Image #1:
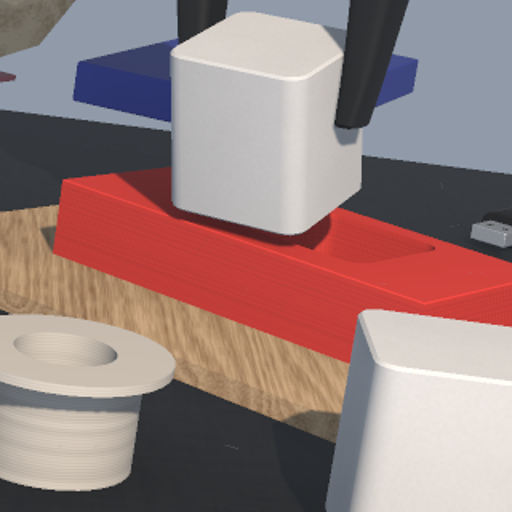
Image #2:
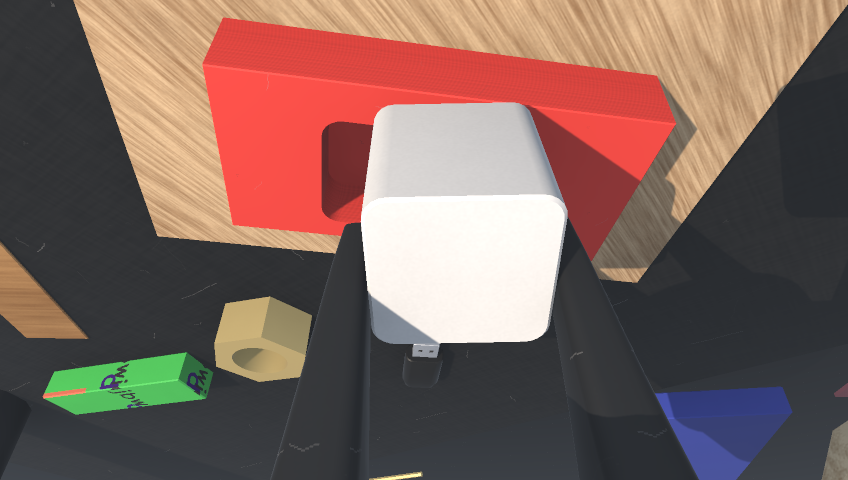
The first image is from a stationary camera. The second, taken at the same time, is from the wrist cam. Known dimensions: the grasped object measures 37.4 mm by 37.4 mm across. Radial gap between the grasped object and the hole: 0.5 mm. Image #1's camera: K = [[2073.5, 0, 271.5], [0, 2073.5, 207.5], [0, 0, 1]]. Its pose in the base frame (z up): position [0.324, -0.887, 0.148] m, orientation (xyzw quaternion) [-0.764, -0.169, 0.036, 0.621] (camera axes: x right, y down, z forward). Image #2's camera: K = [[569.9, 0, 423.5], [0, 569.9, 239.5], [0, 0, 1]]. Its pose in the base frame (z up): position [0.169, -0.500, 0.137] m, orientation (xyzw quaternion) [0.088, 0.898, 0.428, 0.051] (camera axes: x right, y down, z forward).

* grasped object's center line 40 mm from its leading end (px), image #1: (268, 45)
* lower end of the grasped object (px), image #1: (267, 196)
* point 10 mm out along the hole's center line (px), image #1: (346, 198)
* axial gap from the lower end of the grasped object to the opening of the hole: 7.9 mm
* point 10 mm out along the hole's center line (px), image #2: (389, 208)
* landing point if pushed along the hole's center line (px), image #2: (451, 151)

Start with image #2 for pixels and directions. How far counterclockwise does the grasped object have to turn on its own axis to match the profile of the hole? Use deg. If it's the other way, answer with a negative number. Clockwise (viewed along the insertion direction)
-9

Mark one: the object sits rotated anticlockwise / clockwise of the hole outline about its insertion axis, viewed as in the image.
anticlockwise

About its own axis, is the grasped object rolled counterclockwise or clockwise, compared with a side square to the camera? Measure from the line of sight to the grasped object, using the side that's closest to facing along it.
clockwise
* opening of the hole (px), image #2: (391, 181)

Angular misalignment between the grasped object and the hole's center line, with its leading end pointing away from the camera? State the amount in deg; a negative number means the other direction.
14

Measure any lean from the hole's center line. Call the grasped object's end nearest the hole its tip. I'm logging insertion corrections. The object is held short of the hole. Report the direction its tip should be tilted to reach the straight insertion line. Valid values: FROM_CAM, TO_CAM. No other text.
TO_CAM
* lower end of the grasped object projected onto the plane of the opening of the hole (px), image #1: (262, 226)
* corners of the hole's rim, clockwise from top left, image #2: (321, 118), (474, 137), (448, 232), (321, 219)

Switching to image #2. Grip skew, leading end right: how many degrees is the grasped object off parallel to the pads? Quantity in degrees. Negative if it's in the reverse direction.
1
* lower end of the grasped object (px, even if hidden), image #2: (452, 172)
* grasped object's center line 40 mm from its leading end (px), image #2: (462, 276)
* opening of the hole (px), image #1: (339, 236)

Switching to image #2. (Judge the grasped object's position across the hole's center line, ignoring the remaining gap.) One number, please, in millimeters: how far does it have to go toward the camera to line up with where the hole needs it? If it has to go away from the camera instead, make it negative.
-12.0 mm

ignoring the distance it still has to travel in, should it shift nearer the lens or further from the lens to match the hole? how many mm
further from the lens, 12.0 mm
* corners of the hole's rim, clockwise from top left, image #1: (234, 223), (323, 209), (443, 248), (358, 265)

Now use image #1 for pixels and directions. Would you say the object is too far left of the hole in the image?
Yes
